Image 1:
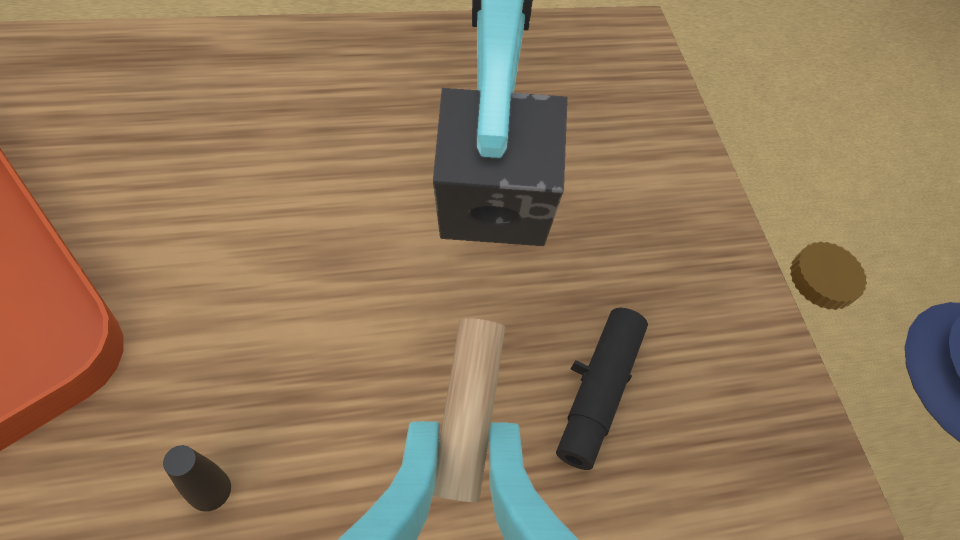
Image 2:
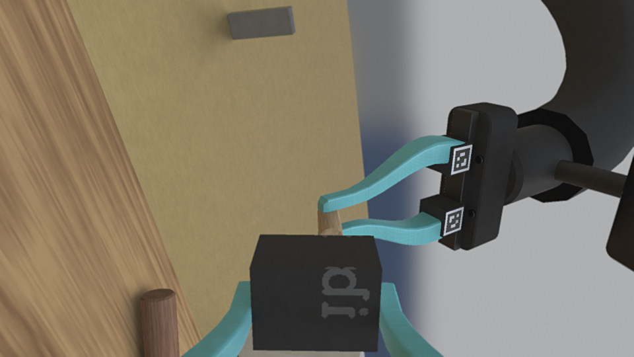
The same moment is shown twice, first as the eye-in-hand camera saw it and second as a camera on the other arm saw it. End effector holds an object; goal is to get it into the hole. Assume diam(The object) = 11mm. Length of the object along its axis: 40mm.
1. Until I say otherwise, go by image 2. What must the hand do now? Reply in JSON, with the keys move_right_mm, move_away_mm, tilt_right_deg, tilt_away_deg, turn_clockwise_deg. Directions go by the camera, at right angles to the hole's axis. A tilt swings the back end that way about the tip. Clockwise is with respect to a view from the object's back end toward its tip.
{"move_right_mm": -4.6, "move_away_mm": -1.3, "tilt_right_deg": 2, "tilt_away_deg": -5, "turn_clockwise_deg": 0}
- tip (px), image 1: (482, 323)
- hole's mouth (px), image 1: (494, 216)
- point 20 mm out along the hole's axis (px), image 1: (489, 291)
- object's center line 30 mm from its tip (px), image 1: (462, 452)
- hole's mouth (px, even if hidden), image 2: (320, 272)
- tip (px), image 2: (331, 240)
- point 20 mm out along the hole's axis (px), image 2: (320, 247)
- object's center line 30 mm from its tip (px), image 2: (328, 218)
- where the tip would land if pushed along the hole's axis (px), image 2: (333, 275)
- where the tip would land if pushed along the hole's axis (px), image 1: (490, 209)

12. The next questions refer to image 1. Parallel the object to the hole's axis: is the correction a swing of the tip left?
yes

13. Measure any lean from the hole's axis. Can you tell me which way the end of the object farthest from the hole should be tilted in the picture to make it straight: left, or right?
Right
